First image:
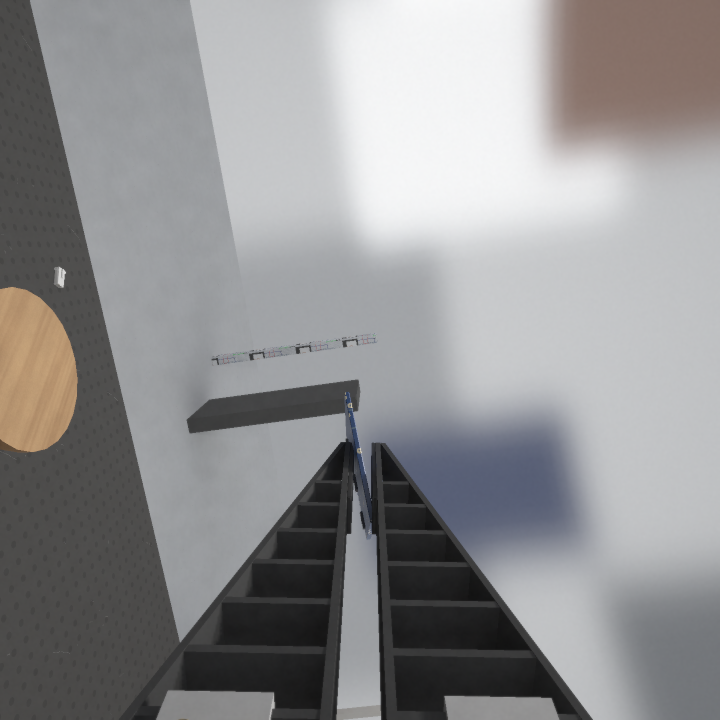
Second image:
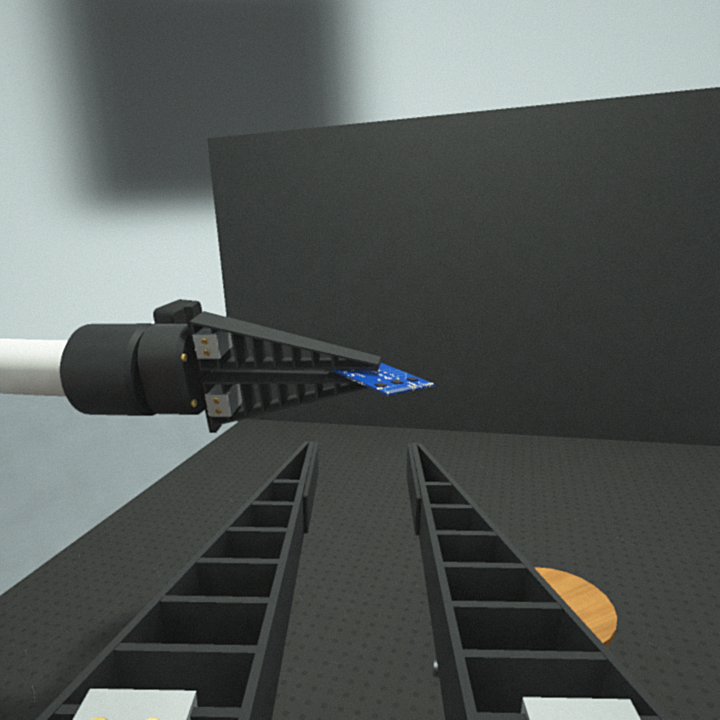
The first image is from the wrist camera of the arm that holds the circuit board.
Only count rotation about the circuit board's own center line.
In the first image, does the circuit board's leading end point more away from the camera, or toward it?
Away
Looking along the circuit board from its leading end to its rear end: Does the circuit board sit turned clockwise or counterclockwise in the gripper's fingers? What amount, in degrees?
Clockwise, 12°
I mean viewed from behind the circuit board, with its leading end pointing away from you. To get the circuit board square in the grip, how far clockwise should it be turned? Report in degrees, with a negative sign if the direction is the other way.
12
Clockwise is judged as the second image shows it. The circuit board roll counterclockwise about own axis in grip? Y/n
No
